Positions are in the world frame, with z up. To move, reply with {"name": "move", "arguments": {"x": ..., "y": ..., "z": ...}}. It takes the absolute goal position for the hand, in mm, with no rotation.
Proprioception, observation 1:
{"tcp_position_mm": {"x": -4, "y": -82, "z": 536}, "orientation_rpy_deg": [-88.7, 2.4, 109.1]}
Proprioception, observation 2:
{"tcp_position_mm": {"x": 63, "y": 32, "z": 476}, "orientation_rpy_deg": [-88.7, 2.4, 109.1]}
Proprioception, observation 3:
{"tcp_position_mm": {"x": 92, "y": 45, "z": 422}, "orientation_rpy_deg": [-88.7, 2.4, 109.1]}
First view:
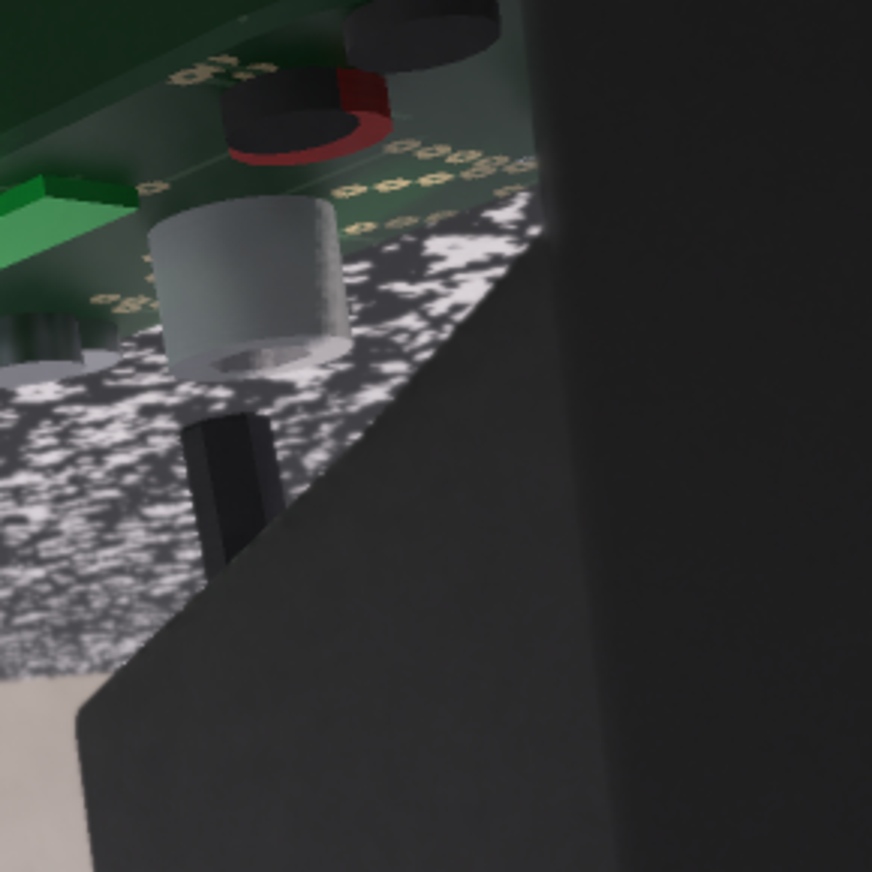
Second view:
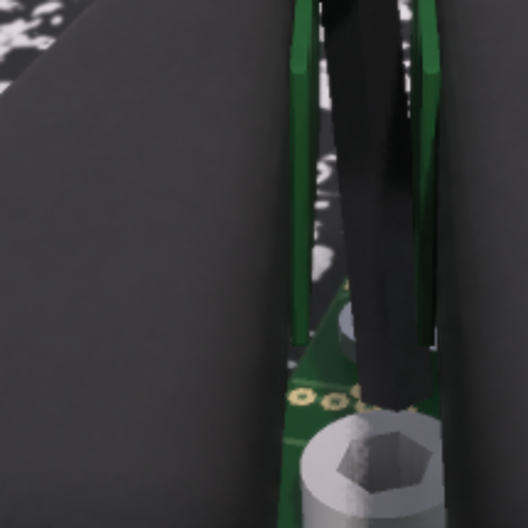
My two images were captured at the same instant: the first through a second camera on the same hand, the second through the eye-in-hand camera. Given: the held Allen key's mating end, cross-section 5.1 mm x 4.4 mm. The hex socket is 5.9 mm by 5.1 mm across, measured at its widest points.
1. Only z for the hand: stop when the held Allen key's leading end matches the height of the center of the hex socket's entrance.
{"name": "move", "arguments": {"x": 92, "y": 45, "z": 420}}
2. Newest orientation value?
[-88.7, 2.4, 109.1]
